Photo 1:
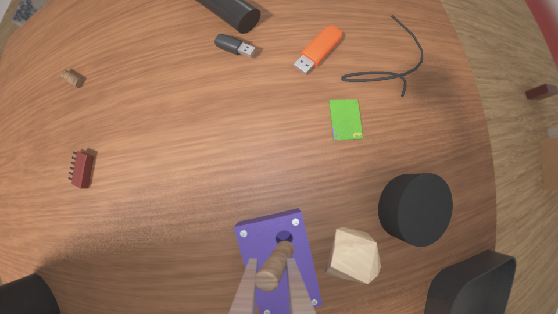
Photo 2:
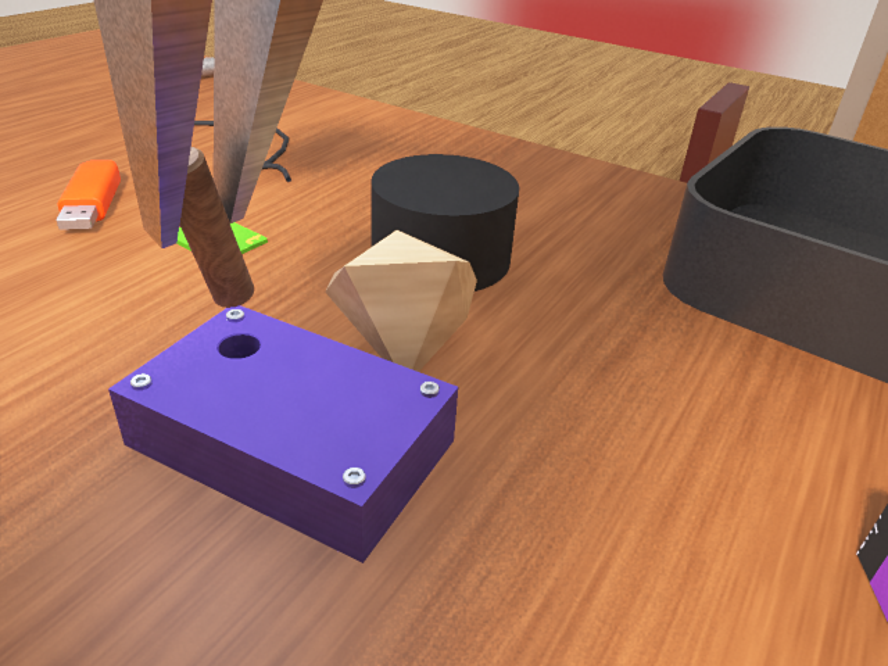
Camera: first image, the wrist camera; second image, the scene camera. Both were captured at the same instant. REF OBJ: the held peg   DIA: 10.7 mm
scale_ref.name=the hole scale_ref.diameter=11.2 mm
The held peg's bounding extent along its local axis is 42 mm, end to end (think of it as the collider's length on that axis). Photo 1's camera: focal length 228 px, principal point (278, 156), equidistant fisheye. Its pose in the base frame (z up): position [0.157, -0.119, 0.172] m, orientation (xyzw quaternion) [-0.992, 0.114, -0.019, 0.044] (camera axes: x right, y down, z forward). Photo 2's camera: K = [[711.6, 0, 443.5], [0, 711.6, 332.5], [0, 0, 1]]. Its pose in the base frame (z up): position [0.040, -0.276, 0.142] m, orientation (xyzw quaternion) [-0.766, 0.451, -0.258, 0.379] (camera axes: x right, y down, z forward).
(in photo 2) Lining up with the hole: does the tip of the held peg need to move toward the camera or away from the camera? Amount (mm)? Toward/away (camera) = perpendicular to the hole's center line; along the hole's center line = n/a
1.2 mm away
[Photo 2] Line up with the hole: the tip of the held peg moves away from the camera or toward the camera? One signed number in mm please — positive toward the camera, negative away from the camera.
-1.2
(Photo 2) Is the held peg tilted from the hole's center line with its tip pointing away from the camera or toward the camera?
Away
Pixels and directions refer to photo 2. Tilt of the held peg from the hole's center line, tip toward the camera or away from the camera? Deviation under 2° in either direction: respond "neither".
Away
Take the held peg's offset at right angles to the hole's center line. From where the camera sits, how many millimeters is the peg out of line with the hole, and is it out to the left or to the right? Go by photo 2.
0.6 mm, to the right
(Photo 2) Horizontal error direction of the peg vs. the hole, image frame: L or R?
R
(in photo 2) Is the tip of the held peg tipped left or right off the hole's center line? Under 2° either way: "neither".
Right
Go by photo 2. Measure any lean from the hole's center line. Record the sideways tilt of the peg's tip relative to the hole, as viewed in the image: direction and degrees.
Right, 10.6°
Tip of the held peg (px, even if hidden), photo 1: (285, 248)
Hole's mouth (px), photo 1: (284, 238)
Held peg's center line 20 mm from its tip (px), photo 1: (277, 262)
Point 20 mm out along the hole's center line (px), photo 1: (286, 247)
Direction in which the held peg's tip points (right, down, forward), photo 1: [0.23, 0.02, 0.97]
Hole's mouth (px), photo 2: (239, 345)
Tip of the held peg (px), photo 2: (234, 294)
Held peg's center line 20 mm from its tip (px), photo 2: (210, 236)
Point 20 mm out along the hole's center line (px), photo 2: (230, 282)
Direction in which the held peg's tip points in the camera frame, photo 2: [0.07, 0.65, 0.76]
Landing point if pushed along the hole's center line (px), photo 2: (242, 347)
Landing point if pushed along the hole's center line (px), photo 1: (284, 240)
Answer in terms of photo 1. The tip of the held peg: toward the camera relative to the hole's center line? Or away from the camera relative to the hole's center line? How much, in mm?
1.3 mm away
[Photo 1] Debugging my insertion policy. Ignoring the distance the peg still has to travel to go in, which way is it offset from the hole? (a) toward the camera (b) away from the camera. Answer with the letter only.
b
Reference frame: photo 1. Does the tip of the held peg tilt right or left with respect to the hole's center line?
Right
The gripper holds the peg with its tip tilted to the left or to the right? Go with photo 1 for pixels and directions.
The tip is tilted to the right.
